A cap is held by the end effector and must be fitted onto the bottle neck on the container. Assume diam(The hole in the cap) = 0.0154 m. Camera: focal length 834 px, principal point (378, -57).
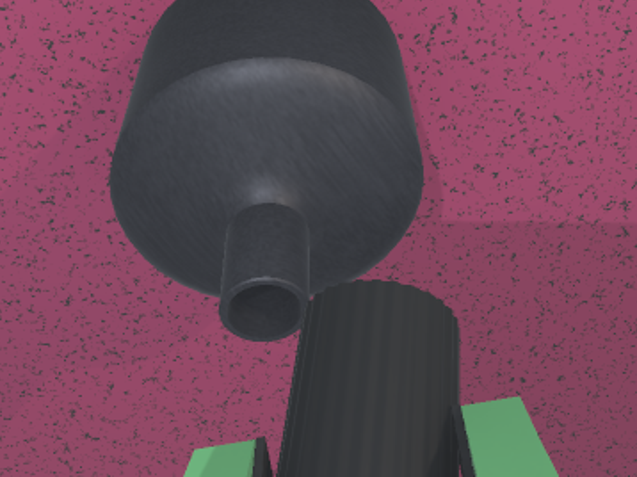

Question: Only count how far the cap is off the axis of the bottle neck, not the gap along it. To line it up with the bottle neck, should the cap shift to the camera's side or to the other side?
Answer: the other side
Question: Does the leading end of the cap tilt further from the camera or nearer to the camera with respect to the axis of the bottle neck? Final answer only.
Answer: nearer
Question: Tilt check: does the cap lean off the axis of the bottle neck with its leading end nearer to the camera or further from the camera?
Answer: nearer
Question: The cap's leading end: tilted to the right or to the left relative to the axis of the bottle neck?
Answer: right
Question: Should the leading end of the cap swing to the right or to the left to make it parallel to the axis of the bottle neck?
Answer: left
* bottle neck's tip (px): (264, 311)
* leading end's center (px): (380, 325)
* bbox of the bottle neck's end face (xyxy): [218, 278, 309, 343]
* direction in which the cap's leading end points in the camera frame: [0.08, -0.58, 0.81]
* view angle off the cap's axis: 60.2°
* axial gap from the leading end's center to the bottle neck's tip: 22.4 mm
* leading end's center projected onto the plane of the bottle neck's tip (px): (367, 201)
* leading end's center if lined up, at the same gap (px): (259, 446)
